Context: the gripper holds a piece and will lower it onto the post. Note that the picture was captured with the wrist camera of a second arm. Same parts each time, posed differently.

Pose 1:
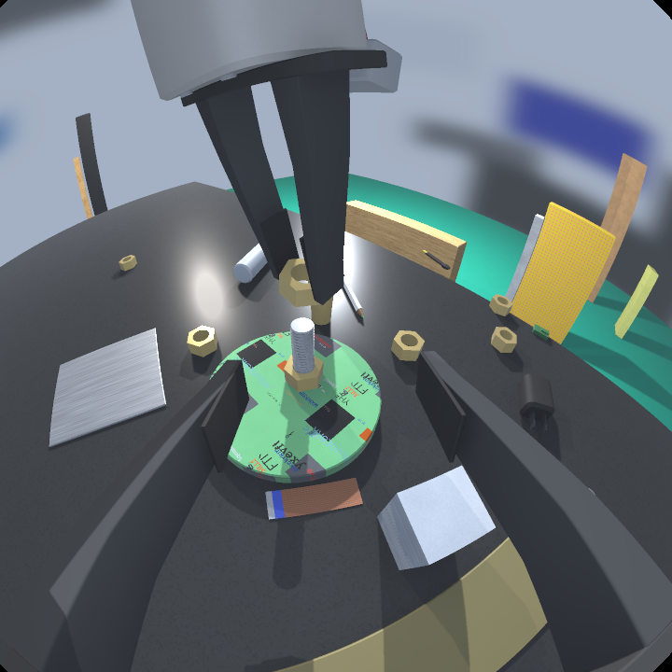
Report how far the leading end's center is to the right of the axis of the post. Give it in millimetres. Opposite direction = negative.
1.7
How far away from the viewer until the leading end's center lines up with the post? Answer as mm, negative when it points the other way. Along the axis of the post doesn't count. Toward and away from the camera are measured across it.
-1.3
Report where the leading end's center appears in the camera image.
[304, 290]

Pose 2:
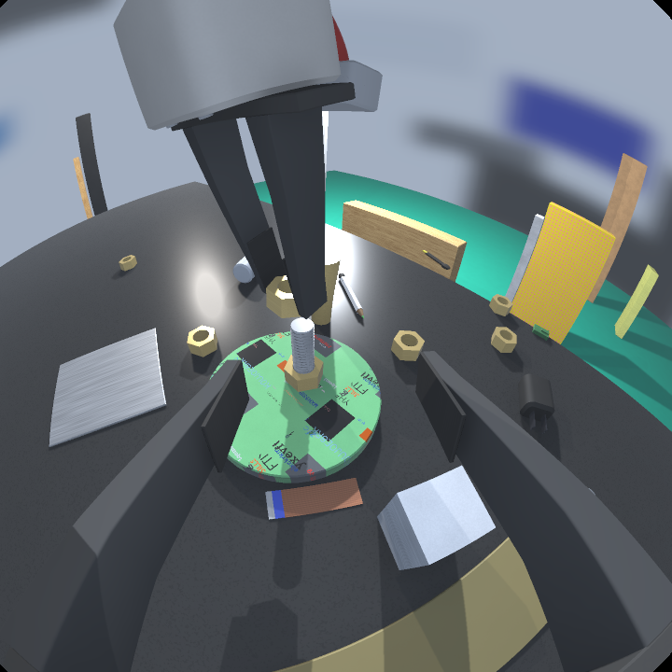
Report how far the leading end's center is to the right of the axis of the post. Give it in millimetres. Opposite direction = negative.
-6.7
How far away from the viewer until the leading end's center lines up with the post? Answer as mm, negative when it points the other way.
-3.0
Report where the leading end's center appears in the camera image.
[290, 305]
